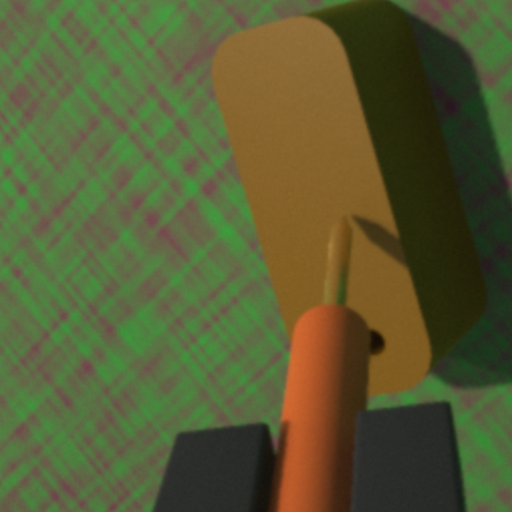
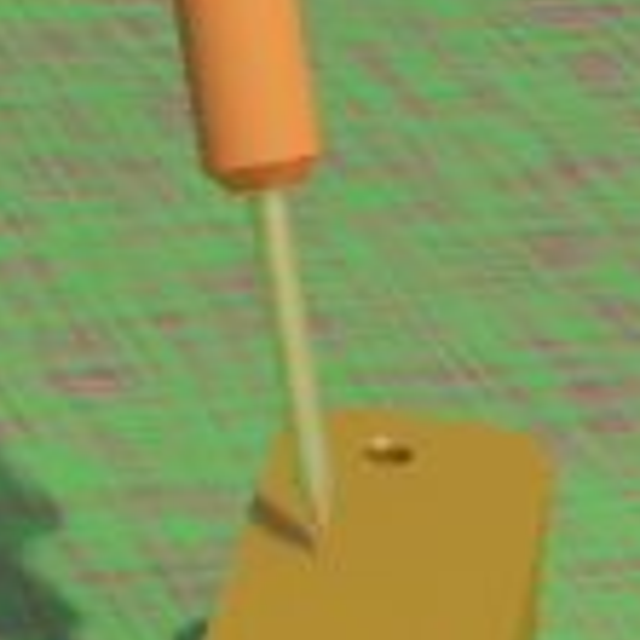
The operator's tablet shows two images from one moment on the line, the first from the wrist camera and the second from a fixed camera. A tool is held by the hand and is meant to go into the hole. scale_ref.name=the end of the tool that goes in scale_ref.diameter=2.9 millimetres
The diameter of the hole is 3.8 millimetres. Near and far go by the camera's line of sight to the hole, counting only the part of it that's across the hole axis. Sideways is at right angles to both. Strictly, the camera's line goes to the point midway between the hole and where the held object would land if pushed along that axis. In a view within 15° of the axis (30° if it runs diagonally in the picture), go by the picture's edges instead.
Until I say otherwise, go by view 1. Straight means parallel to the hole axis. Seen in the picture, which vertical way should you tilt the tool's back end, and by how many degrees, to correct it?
Up, 24.6°
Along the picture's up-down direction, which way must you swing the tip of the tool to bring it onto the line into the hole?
Downward
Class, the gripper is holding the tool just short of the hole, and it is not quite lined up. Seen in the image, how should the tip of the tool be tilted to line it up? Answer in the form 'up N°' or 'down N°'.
down 24.6°
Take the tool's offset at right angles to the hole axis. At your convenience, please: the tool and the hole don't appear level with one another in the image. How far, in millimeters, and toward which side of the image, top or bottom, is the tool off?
Toward the top, 16.6 mm
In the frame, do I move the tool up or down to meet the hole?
down
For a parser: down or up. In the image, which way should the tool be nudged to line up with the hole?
down
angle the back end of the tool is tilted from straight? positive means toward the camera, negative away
+8.3°
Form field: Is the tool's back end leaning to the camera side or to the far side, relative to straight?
The back end leans 8.3° to the camera side.
